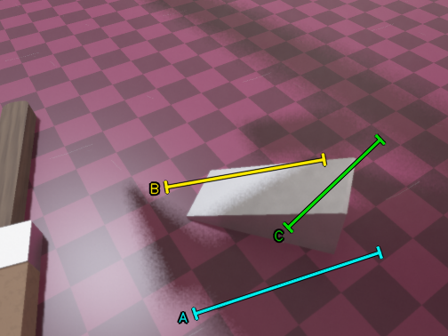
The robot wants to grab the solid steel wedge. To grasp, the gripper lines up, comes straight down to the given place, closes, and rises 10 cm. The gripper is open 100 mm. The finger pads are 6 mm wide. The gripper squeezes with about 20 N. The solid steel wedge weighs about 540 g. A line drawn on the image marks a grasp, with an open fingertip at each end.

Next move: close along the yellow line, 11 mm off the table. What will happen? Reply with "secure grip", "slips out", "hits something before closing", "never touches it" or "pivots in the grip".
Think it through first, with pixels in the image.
Open fingertips: (166, 187) and (323, 159)
Way in: clear.
The fingers overlap it by 7 mm from their tips.
They meet a corner or a slope.
That's too steep for friction to hold.
Answer: slips out
